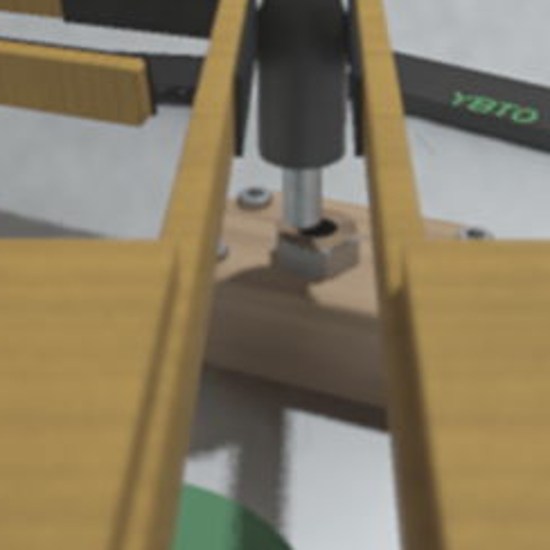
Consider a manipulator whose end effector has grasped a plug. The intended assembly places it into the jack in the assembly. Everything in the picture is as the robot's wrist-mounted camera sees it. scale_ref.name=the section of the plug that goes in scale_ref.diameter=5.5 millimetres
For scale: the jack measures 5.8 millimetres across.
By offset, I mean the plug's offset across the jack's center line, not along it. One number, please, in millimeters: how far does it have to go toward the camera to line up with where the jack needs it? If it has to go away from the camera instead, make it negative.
-3.3 mm
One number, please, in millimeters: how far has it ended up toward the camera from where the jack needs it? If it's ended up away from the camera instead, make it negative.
+3.3 mm
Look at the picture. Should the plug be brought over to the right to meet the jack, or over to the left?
right
